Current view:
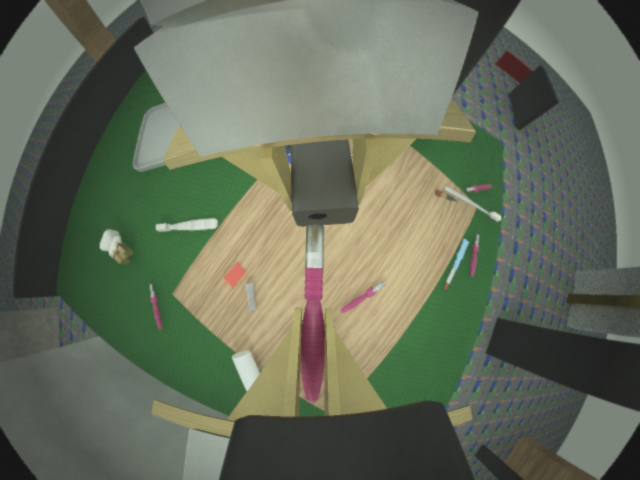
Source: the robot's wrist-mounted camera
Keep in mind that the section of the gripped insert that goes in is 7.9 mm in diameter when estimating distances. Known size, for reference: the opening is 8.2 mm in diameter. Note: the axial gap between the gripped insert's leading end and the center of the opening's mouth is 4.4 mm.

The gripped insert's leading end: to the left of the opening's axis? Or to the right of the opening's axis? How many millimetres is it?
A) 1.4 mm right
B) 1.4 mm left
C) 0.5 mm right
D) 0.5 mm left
B

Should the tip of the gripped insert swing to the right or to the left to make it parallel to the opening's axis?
Left

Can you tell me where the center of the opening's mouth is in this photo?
(317, 216)

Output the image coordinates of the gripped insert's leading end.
(315, 226)

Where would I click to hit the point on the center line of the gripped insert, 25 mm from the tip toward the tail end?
(313, 284)

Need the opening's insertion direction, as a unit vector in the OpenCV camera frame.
[-0.07, -0.97, 0.23]

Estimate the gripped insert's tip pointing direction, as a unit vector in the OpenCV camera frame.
[0.02, -0.98, 0.21]

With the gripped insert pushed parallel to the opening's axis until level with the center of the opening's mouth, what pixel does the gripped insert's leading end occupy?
(314, 217)

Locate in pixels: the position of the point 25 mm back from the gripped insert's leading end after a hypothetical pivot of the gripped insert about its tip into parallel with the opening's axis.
(319, 284)

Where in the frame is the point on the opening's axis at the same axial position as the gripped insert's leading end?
(318, 226)

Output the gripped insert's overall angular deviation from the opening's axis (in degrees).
5

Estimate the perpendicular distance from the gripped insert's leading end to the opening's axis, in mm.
1.4
